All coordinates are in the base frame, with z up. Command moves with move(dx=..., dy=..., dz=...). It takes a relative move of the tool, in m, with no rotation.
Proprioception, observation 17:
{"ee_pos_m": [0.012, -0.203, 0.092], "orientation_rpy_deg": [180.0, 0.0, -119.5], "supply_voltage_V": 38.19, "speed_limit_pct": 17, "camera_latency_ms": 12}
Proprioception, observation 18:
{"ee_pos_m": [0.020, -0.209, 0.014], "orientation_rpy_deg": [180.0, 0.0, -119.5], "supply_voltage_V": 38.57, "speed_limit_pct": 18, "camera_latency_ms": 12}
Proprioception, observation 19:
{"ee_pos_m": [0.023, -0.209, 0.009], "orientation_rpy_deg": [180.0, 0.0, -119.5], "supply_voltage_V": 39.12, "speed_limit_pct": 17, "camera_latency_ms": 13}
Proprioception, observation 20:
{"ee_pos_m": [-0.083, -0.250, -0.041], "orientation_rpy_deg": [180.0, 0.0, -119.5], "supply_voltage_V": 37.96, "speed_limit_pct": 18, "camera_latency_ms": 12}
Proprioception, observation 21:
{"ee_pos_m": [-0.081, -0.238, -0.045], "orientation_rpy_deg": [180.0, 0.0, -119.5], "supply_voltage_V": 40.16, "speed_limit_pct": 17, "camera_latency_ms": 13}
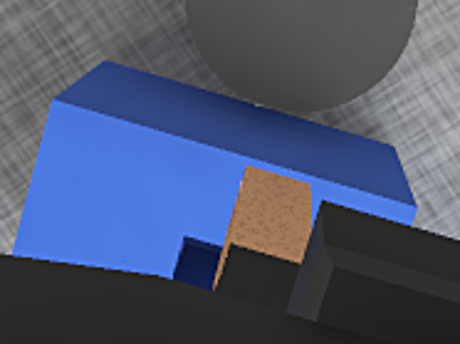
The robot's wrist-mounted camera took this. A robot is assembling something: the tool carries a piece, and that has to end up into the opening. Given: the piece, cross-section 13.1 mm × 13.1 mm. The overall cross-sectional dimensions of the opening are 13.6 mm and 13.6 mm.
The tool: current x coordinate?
-0.081

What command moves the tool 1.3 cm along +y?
move(dx=0.000, dy=0.013, dz=0.000)

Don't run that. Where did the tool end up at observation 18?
[0.020, -0.209, 0.014]
